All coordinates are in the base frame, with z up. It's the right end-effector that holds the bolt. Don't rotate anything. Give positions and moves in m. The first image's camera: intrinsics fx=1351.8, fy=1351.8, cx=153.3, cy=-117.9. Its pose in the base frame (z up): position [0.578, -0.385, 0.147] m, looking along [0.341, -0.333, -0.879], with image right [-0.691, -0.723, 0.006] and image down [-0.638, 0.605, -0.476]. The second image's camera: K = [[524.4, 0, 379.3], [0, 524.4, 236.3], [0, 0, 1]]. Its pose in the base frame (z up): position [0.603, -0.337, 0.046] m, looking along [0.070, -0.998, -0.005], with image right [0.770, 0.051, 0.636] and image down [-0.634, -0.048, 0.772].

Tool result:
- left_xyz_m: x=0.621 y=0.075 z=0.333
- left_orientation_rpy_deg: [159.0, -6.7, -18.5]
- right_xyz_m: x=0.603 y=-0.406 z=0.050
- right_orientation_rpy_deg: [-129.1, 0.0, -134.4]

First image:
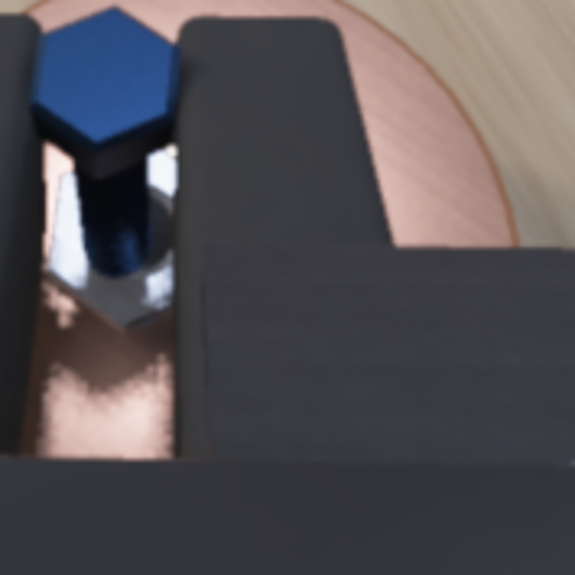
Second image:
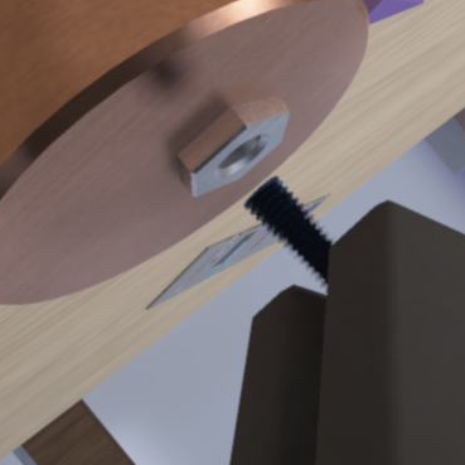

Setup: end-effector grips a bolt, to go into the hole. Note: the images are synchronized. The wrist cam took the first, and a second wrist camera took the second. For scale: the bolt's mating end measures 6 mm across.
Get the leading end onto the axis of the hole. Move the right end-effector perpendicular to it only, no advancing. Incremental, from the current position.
x=0.001 y=-0.003 z=0.000
